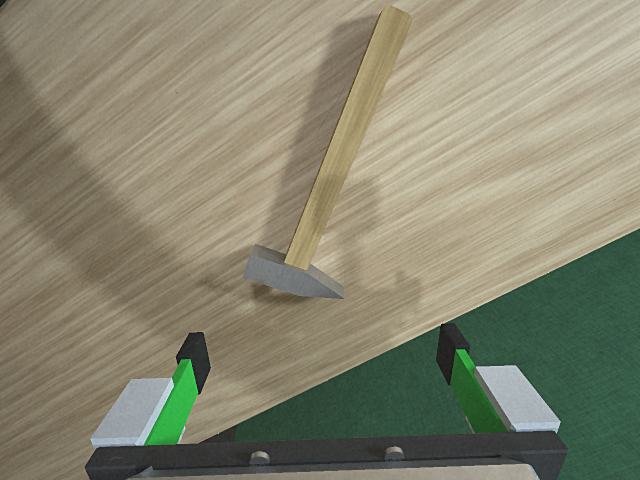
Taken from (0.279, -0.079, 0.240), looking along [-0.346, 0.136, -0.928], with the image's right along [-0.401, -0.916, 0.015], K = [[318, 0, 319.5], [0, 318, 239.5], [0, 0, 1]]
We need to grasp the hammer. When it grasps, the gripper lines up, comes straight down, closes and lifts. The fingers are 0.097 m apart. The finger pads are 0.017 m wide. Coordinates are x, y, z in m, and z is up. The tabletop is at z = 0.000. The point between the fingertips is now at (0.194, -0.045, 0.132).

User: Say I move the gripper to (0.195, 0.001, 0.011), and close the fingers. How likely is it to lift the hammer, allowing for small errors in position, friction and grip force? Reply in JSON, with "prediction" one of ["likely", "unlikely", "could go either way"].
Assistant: {"prediction": "likely"}
